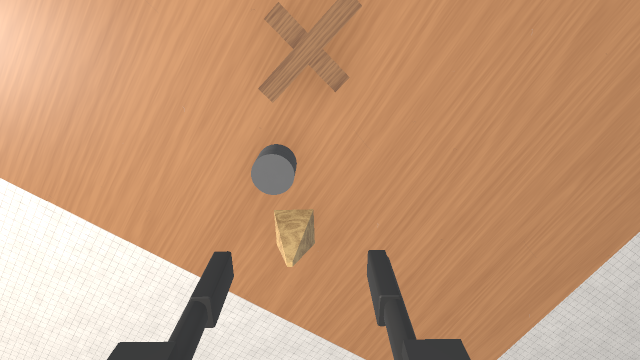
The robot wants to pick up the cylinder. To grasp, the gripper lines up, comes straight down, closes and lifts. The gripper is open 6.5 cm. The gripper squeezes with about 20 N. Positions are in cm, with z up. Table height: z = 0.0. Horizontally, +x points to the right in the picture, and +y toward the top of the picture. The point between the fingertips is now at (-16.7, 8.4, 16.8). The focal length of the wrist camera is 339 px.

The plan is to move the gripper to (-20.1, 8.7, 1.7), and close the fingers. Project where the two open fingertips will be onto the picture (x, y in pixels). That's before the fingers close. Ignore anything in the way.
(234, 163) and (306, 162)

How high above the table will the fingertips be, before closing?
1.7 cm

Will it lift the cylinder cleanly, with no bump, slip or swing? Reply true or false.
true
